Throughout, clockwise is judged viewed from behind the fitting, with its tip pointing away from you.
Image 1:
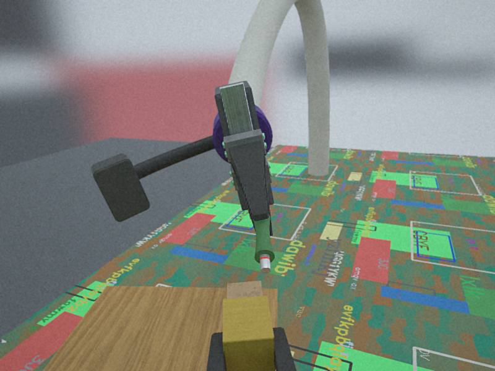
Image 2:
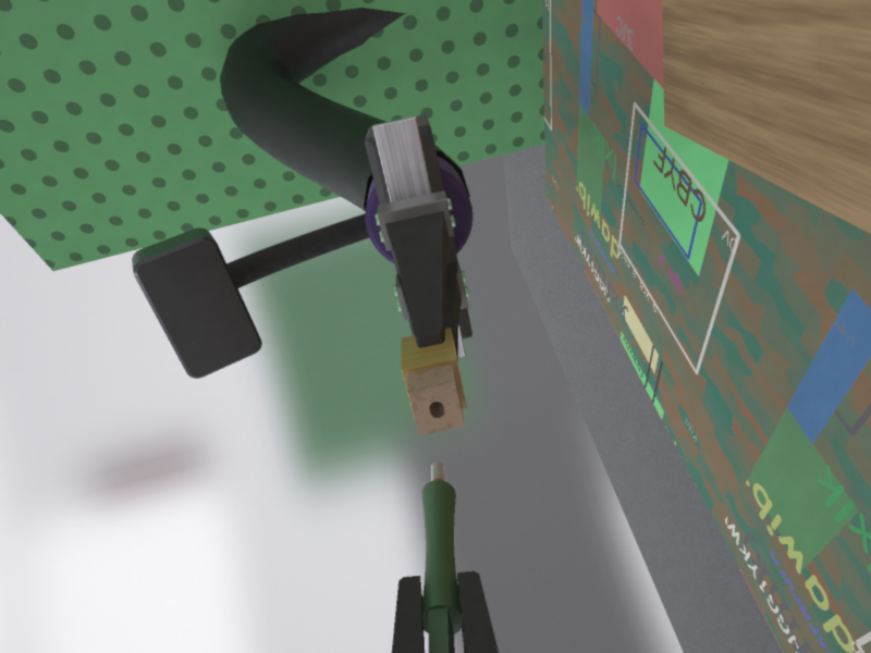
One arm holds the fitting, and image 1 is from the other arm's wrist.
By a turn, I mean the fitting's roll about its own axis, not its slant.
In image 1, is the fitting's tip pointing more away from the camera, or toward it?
toward
